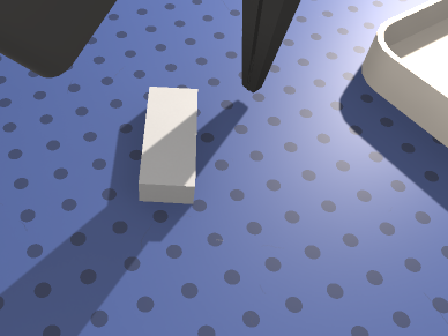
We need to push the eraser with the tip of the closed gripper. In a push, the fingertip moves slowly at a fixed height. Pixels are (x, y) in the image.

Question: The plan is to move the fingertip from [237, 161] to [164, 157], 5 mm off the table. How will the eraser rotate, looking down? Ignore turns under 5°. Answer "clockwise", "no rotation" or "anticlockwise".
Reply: clockwise
